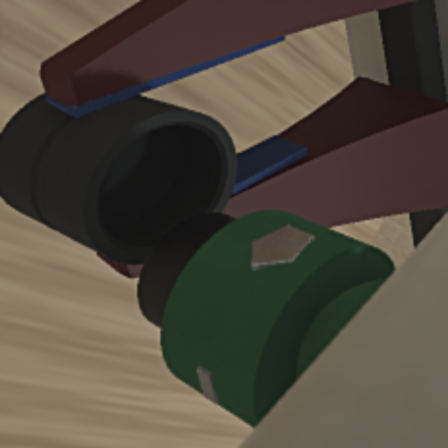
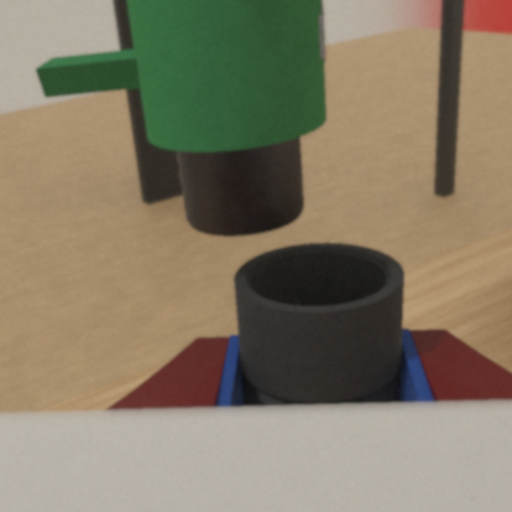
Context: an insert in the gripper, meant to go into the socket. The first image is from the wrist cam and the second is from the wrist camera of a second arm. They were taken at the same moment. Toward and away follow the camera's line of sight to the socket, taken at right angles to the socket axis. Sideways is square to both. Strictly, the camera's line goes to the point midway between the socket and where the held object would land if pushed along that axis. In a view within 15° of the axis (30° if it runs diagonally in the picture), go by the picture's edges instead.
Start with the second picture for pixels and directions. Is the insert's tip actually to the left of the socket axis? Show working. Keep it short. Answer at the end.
Tip at (245, 215), socket at (317, 274)
Gap along the axis ≈ 6.2 mm
Pushed straight in, it lands at (248, 267)
Its miss has a component of 68.6 px left
Scale that way ≈ 8.91 px/mm
Offset = 68.6 / 8.91 = 7.7 mm
Final answer: yes
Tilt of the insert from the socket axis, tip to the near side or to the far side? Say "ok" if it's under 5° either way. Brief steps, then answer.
Tip at (245, 215)
20 mm back along its center line: (226, 20)
If it were straight, that would be at (231, 20)
The difference has a component of 0.0 px to the far side
At about 1.37 px/mm, that's 0.0 / 1.37 = 0.0 mm
Its back end leans asin(0.0 / 20) = 0° that way
Final answer: ok
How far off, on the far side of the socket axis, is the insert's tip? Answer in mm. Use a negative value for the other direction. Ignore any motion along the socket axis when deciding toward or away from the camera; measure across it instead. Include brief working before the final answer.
The second picture: tip at (245, 215), socket at (317, 274)
The first picture: tip at (191, 267), socket at (167, 186)
Let g be the gap along the axis, d the offset away from the second picture's camera, and s the offset to the right in the second picture
s ≈ -7.7 mm
In the second picture it looks 6.7 mm out along the axis: 0.91 g + 0.4 d + 0.02 s = 6.7
In the first picture it looks 7.1 mm across the axis (down is positive): 0.78 d - 0.63 s = 7.1
Solving: g = 6.3 mm, d = 2.9 mm
Final answer: 2.9
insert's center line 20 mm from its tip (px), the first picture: (308, 326)
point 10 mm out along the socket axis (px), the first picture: (218, 205)
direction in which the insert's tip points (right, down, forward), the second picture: [0.11, 0.86, 0.49]
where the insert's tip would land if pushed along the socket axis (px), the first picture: (161, 252)
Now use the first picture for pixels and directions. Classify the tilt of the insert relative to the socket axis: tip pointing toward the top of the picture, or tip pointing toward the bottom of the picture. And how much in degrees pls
up, 1°
